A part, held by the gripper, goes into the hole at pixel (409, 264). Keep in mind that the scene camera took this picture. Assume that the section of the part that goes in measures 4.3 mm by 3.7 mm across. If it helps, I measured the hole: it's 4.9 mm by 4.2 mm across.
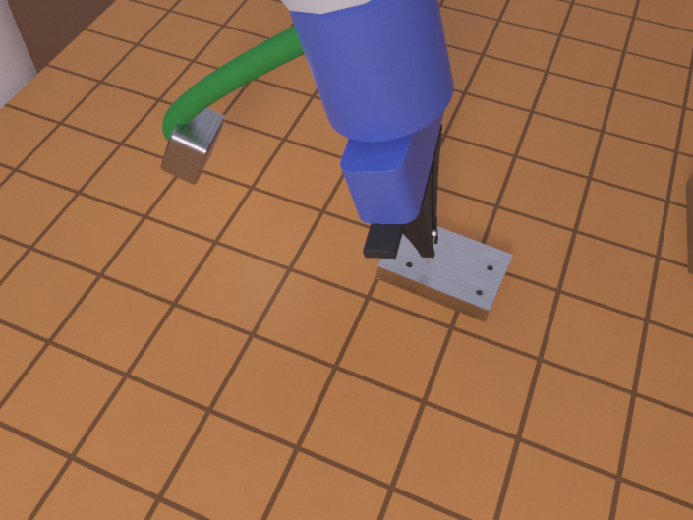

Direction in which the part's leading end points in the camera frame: [0.09, 0.41, 0.91]
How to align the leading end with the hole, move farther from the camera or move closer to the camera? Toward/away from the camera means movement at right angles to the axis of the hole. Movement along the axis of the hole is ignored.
Farther
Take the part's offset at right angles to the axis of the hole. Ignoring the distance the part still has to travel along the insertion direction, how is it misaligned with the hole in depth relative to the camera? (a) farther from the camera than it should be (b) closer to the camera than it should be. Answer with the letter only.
b
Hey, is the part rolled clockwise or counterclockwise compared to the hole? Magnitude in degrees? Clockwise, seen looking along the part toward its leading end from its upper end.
Hard to tell from this view: somewhere between 3° clockwise and 43° counterclockwise. A closer look or another angle would help.
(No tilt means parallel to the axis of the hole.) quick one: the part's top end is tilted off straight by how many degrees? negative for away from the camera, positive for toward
+15°
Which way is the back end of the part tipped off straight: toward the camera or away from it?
The back end is tipped toward the camera.
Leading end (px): (427, 262)
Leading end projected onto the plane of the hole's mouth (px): (425, 270)
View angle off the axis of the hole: 38°
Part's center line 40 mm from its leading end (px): (431, 235)
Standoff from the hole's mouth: 8.8 mm
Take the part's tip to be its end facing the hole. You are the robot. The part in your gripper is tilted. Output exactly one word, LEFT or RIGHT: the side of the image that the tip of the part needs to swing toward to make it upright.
LEFT
